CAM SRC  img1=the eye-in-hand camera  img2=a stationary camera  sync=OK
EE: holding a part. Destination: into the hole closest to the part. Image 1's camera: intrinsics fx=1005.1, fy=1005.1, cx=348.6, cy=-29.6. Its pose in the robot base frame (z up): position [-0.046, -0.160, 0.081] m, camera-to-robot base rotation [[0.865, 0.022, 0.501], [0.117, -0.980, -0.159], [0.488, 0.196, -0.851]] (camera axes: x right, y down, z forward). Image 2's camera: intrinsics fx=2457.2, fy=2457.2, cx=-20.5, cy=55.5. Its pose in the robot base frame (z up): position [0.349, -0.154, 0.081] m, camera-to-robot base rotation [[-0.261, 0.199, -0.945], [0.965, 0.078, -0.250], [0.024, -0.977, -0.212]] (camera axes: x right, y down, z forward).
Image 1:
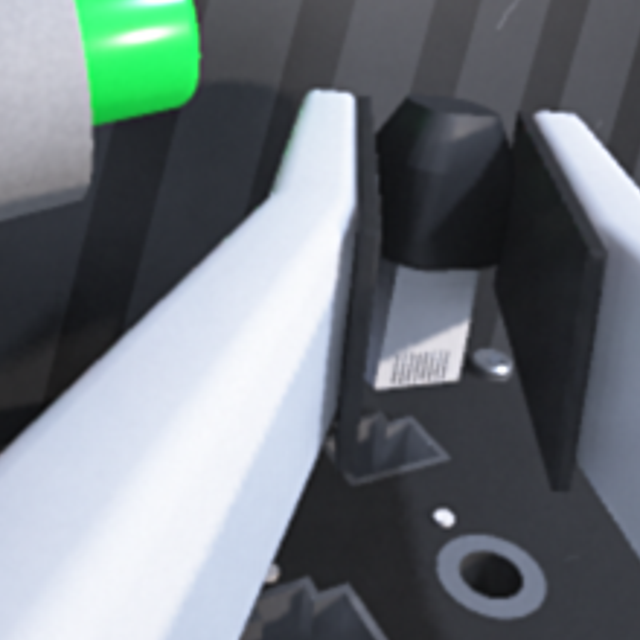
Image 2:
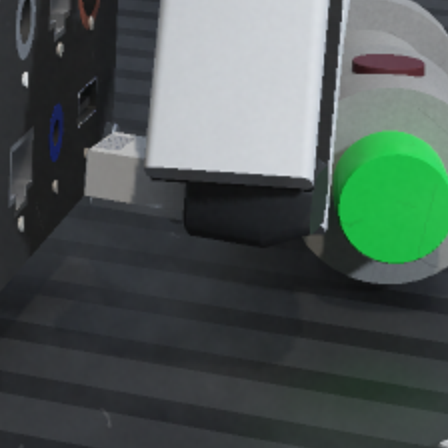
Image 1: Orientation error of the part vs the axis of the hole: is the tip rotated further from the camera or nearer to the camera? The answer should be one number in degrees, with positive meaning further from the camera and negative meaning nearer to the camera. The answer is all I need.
-6
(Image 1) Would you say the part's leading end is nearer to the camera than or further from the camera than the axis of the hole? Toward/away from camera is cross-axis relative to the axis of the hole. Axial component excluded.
nearer
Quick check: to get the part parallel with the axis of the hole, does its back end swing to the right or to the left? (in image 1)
left
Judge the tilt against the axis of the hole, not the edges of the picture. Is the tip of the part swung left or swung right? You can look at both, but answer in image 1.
It's swung left.
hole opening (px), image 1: [383, 449]
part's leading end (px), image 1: [401, 371]
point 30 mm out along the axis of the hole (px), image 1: [415, 214]
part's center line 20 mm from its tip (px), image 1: [433, 206]
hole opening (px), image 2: [21, 166]
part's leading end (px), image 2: [98, 162]
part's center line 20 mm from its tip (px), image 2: [234, 185]
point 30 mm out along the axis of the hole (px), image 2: [229, 185]
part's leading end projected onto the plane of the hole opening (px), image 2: [21, 156]
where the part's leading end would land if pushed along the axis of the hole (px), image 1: [389, 457]
